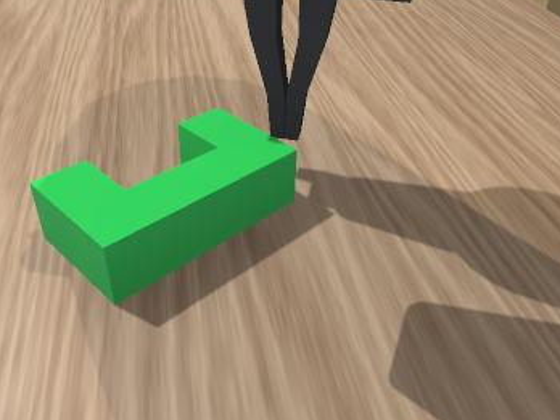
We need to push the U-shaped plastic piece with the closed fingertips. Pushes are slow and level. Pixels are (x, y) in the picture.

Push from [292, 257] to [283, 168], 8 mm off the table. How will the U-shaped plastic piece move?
It slides, and turns counterclockwise by about 15° (seen from above).
